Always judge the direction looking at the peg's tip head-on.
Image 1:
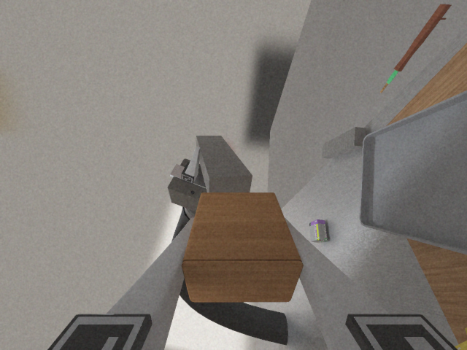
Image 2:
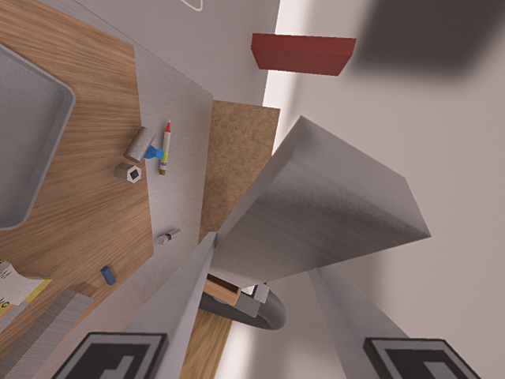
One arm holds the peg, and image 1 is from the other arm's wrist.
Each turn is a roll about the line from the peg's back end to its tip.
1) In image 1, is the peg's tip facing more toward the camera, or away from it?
Toward
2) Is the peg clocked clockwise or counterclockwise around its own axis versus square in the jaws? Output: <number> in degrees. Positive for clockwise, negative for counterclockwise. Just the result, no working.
-17
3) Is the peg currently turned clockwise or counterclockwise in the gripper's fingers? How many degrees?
Counterclockwise, 17°
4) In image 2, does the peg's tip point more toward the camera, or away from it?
Away
